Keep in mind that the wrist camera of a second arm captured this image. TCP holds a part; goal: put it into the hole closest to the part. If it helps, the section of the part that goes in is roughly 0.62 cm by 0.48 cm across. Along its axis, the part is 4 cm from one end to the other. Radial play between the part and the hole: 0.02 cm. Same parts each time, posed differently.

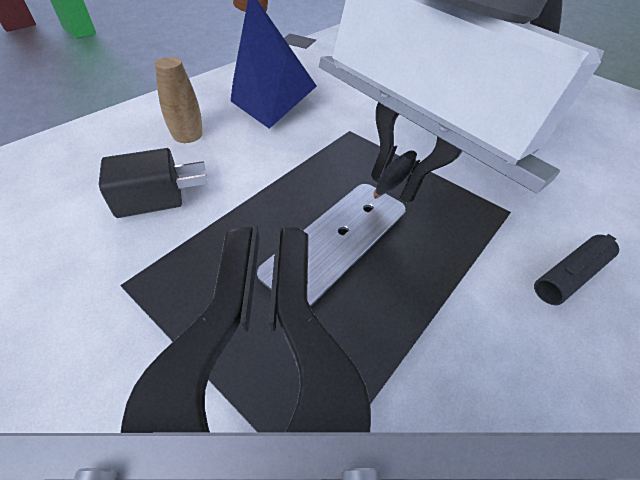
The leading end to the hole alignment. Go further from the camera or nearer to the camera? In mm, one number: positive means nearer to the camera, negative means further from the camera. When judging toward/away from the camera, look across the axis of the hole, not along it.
+5.2
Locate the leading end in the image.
(376, 196)
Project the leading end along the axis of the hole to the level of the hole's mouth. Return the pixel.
(374, 203)
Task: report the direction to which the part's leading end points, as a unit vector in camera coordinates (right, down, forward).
[-0.31, 0.44, 0.84]

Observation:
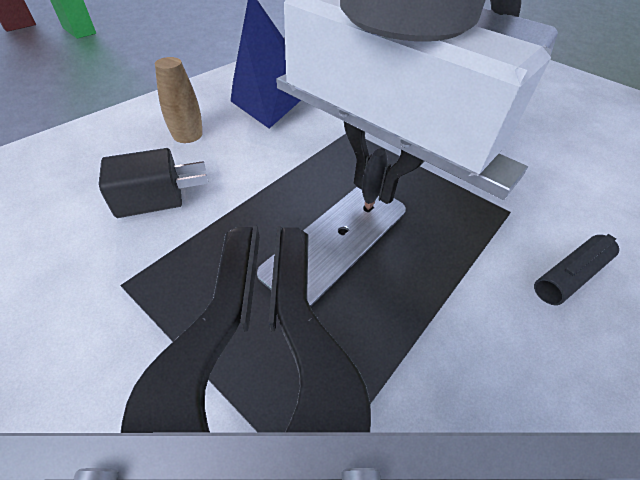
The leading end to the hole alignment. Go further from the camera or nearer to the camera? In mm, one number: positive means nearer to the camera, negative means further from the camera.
0.0
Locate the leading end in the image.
(368, 208)
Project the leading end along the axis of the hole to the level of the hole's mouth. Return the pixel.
(368, 208)
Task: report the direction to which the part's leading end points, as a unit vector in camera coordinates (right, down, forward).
[-0.04, 0.66, 0.75]

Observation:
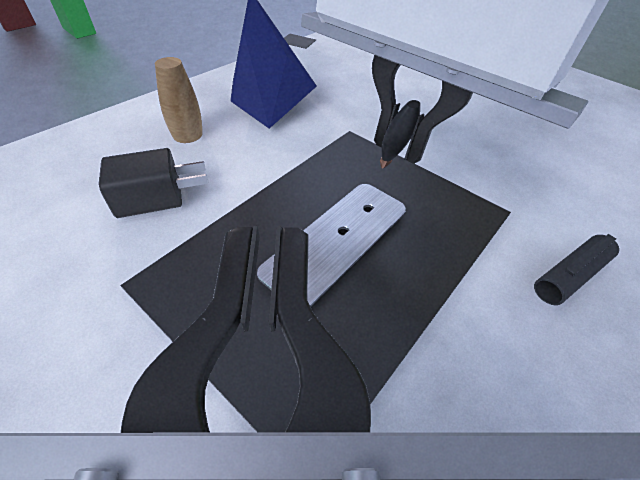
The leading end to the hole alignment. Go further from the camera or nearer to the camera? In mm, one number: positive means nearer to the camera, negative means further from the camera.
+4.0
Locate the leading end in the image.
(383, 166)
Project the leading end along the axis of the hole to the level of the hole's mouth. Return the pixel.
(375, 204)
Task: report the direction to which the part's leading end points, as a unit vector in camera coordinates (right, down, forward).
[-0.20, 0.56, 0.80]

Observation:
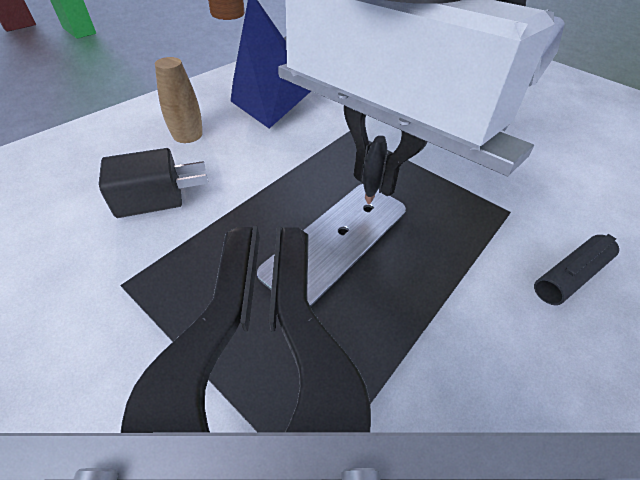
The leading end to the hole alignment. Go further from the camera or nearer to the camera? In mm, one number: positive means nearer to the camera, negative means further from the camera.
-3.7
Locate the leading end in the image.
(369, 202)
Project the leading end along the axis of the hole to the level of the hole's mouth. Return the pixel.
(367, 212)
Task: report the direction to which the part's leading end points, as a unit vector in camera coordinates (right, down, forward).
[-0.04, 0.73, 0.68]

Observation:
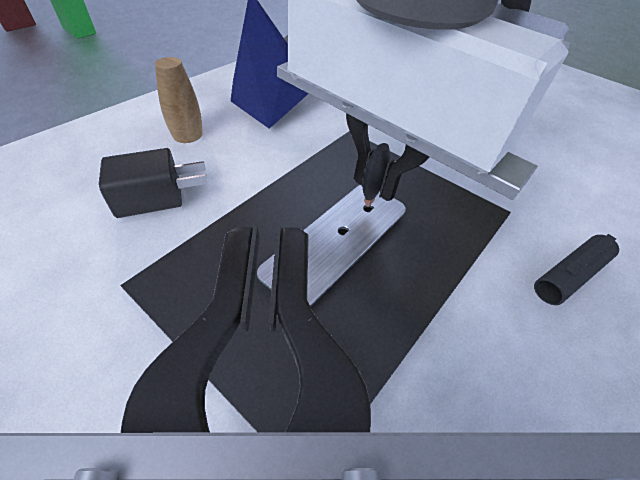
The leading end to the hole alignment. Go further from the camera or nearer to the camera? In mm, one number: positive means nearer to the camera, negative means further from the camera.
-3.6
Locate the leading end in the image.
(368, 205)
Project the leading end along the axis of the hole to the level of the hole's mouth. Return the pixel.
(367, 212)
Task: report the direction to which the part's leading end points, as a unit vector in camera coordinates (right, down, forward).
[-0.07, 0.65, 0.76]

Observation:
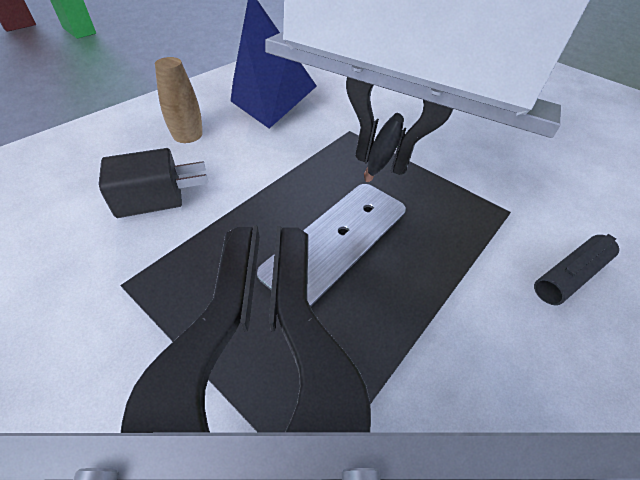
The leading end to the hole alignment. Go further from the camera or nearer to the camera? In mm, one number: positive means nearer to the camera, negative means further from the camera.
-2.1
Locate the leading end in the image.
(367, 180)
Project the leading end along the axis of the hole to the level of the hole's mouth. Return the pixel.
(361, 209)
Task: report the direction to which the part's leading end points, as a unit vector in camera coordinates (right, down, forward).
[-0.27, 0.62, 0.74]

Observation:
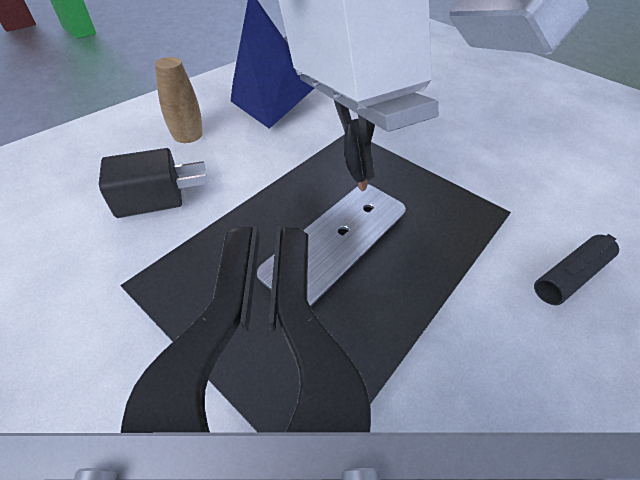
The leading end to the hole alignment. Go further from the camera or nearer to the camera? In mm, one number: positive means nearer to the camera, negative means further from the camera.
+1.9
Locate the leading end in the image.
(363, 190)
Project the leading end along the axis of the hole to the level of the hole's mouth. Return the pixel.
(361, 204)
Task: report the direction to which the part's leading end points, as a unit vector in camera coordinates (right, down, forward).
[0.20, 0.82, 0.54]

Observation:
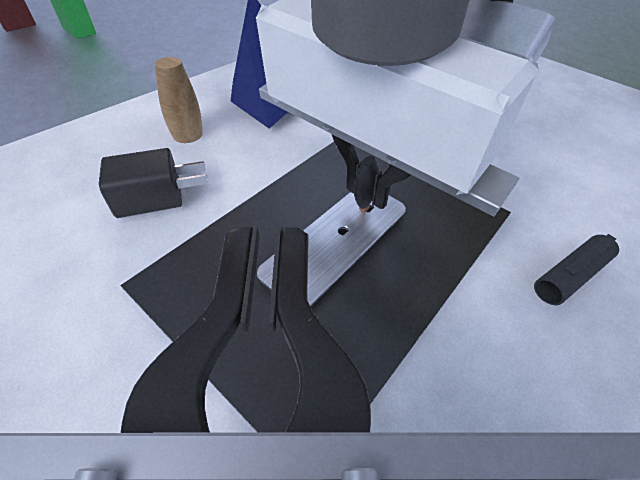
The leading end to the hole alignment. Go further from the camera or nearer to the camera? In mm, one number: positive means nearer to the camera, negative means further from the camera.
-3.9
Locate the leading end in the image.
(364, 211)
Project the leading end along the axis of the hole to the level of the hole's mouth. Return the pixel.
(364, 212)
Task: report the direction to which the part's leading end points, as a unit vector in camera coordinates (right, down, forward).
[0.04, 0.59, 0.81]
